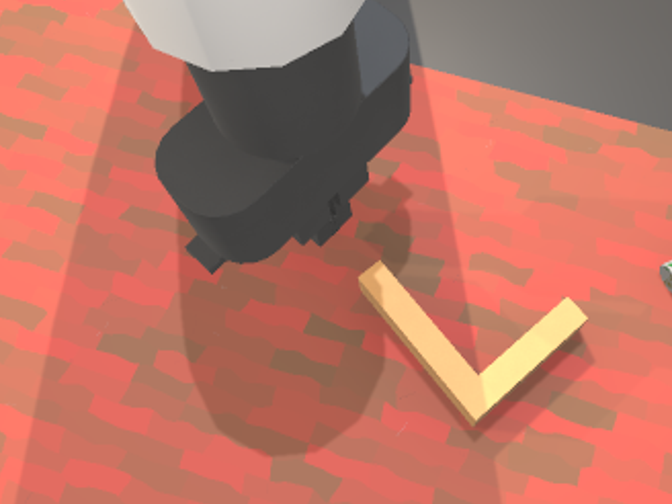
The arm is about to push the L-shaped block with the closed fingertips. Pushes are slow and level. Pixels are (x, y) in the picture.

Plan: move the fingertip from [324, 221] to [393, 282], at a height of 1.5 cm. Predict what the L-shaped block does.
It slides along with almost no turn.
